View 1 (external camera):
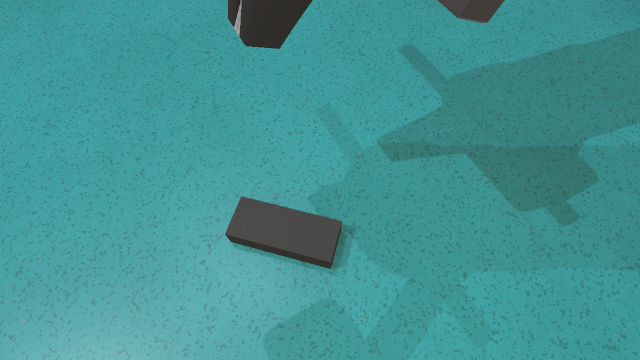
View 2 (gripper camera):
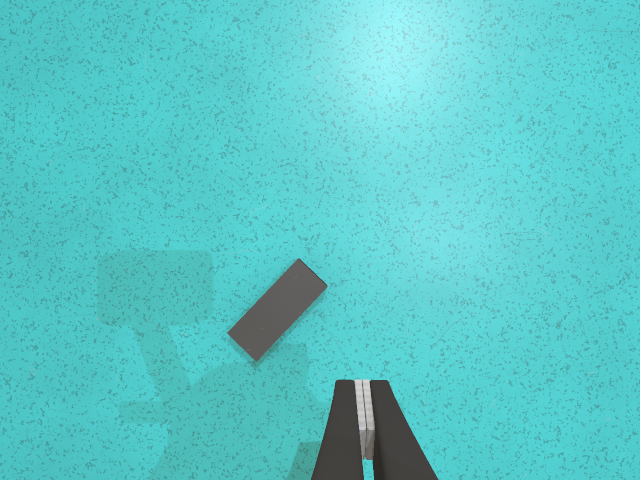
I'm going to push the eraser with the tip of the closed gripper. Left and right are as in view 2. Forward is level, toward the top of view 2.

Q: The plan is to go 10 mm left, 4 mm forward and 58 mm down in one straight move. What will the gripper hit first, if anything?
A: Nothing
